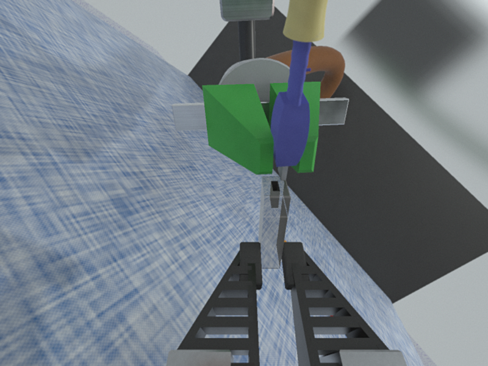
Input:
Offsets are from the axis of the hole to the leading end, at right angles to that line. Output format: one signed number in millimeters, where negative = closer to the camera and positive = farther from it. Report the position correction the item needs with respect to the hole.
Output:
-2.6
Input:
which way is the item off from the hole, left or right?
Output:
right
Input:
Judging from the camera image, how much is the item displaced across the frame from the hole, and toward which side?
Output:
1.8 mm toward the right
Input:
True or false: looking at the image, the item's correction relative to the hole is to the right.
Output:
False
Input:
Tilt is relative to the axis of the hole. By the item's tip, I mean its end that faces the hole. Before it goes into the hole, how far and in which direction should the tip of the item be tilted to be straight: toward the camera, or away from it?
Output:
13.6° toward the camera
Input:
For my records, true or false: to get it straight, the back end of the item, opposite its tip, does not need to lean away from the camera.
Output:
False
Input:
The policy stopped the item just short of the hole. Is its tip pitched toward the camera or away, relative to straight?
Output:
Its tip is pitched away from the camera.
